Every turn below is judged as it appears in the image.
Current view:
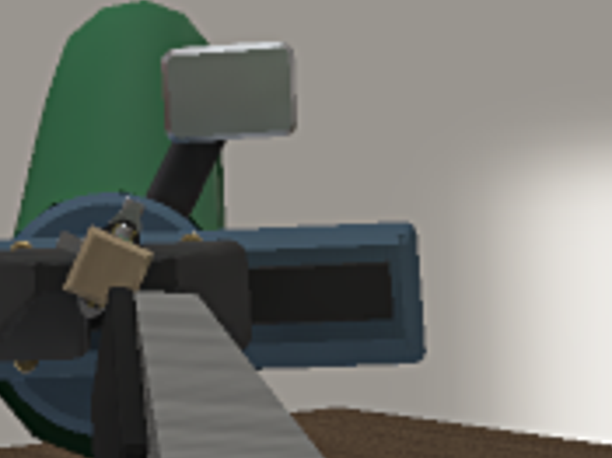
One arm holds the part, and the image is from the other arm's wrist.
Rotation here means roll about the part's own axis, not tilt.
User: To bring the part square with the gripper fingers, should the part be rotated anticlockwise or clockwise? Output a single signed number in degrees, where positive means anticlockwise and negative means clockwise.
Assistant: 26
